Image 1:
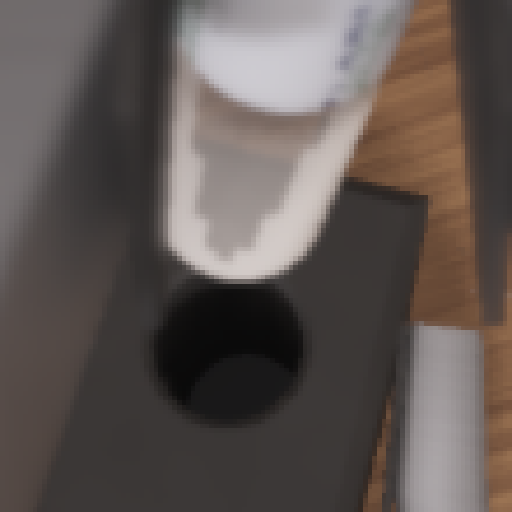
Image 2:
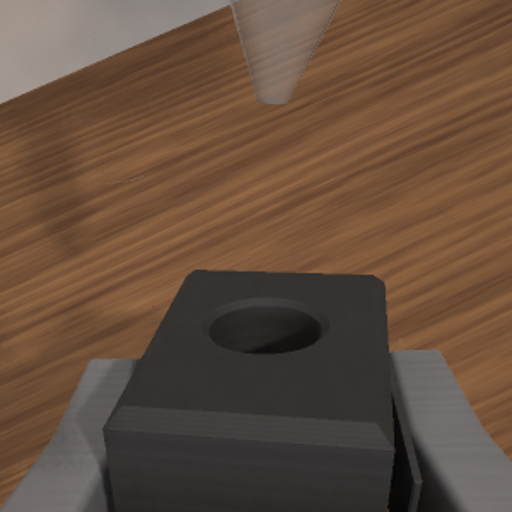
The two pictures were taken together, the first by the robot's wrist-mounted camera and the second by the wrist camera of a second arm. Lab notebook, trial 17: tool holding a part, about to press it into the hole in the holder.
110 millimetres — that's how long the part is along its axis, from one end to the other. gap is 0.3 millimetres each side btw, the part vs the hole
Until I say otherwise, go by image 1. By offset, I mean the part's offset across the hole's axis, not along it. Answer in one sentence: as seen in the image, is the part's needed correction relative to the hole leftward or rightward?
Its needed correction is leftward.
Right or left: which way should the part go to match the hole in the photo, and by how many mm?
Left, 2 mm
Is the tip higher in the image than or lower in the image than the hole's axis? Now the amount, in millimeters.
Higher, 4 mm
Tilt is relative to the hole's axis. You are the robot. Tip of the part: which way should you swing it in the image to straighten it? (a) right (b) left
a
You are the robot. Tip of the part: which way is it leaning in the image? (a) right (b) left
b
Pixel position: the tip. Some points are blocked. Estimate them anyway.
(228, 232)
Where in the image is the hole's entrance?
(226, 341)
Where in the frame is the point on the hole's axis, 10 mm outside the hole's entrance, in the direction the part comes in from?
(221, 320)
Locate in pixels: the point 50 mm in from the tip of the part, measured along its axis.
(281, 24)
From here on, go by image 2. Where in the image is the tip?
(272, 101)
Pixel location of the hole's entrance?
(265, 323)
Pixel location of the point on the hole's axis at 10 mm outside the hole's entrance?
(265, 250)
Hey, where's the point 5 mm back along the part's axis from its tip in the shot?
(277, 53)
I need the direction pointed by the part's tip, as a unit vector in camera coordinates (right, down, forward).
[-0.07, 0.85, 0.52]
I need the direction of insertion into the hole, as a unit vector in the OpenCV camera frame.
[0.05, 0.84, 0.55]
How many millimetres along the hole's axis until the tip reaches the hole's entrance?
26 mm
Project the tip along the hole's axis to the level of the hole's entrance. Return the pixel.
(270, 308)
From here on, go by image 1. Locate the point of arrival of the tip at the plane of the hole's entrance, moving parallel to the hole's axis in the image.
(241, 296)
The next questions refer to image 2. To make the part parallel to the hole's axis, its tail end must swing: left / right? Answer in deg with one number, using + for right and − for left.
-6
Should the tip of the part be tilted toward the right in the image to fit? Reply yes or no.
yes
